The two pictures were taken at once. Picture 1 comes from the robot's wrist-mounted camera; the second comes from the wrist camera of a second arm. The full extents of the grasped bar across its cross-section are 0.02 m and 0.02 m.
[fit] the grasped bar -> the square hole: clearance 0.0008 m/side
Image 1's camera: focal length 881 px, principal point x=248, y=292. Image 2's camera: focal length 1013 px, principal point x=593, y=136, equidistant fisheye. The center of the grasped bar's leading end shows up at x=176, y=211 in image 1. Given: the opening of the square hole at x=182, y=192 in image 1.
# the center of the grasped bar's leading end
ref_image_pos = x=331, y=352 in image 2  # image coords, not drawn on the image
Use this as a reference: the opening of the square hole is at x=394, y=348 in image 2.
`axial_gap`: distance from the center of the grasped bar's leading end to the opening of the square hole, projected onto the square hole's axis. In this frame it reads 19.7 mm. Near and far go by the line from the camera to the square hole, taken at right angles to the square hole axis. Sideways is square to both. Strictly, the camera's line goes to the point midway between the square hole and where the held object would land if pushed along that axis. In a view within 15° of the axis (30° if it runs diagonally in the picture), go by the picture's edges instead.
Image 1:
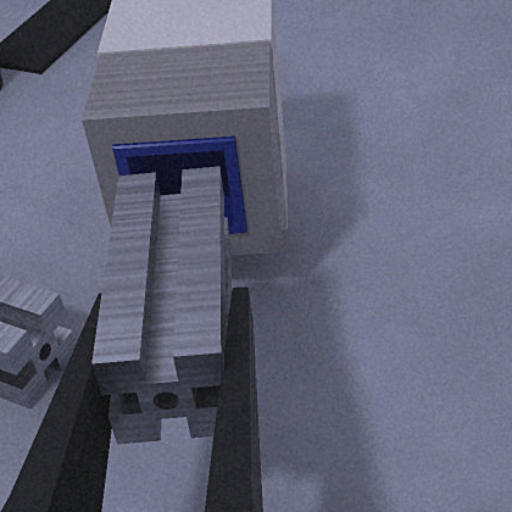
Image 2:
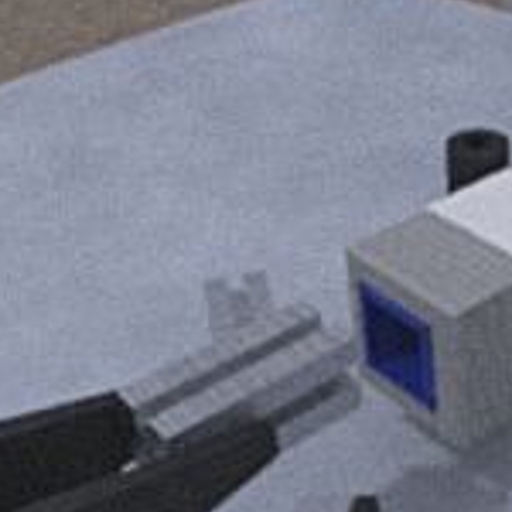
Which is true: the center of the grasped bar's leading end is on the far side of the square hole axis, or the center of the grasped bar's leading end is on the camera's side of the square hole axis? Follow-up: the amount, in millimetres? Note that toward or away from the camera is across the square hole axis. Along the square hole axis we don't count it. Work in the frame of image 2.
9 mm to the camera's side

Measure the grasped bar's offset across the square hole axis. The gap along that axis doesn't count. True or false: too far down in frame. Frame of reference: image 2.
False

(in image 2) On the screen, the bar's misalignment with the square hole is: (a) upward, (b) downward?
(a) upward

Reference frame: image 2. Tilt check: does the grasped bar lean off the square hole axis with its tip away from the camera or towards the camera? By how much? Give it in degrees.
4° away

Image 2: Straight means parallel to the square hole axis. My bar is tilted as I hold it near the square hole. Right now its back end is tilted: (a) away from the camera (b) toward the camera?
b
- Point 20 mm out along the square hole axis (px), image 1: x=175, y=251
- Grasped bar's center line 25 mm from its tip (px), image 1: x=172, y=294
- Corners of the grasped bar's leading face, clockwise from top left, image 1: x=118, y=175, x=219, y=166, x=230, y=245, x=136, y=253
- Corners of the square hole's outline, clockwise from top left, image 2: x=363, y=294, x=420, y=332, x=425, y=401, x=370, y=362
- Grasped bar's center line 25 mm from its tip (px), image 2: x=244, y=399
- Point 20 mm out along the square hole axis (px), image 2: x=330, y=383
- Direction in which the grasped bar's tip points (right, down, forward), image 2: [0.61, -0.29, 0.74]
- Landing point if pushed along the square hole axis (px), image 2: x=396, y=317
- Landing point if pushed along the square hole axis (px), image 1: x=183, y=154

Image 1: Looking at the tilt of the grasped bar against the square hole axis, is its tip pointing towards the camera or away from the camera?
Away

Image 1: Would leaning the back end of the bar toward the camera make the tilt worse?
Yes
